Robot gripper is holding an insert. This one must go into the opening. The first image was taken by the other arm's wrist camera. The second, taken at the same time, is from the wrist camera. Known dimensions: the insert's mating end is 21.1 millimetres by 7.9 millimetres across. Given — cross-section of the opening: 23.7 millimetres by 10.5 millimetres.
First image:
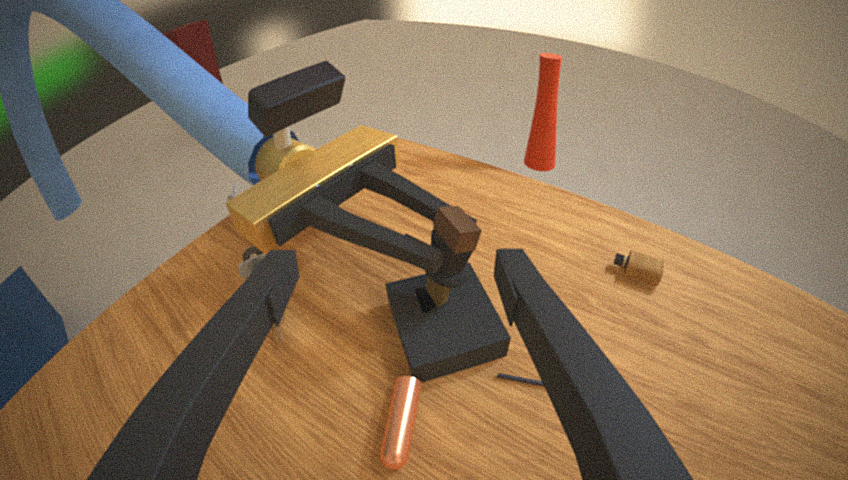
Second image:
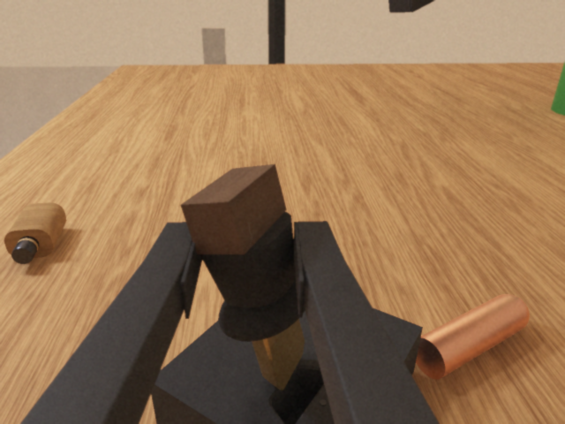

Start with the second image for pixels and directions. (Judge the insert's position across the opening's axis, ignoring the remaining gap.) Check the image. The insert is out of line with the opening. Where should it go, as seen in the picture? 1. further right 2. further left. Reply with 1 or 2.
1
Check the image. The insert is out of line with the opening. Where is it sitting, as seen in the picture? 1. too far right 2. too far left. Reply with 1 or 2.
2
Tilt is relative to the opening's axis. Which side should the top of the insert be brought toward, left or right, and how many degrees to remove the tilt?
Right, 14°
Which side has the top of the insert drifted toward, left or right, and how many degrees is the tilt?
Left, 14°
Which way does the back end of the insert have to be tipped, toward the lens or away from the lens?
Toward the lens
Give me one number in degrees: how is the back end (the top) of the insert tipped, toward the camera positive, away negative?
-6°
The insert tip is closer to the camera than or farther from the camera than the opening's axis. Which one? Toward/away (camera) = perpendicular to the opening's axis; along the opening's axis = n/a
farther
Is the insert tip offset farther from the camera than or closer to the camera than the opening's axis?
farther
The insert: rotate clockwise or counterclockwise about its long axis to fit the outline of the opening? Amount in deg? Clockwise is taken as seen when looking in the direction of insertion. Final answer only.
9 degrees clockwise
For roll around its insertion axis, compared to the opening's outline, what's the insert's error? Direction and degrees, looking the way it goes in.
Counterclockwise 9°
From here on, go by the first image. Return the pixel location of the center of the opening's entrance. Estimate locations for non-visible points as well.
[425, 298]
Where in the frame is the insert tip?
[436, 298]
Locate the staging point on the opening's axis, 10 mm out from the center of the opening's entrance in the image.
[424, 289]
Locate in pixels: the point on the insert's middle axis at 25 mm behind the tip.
[444, 270]
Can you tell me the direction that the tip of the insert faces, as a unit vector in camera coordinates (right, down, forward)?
[-0.19, 0.80, 0.57]
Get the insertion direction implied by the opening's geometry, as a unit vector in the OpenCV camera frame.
[0.05, 0.74, 0.67]
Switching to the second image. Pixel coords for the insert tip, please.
[284, 369]
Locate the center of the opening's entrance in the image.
[298, 390]
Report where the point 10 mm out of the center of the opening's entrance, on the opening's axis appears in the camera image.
[298, 366]
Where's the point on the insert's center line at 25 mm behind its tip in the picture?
[266, 304]
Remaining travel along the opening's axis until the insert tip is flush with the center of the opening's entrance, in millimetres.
1.7 mm
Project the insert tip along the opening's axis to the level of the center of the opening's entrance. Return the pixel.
[284, 373]
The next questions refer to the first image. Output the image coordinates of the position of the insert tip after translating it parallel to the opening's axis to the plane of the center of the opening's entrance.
[436, 299]
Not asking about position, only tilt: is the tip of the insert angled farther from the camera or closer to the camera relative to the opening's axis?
closer
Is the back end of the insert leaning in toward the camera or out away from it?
away
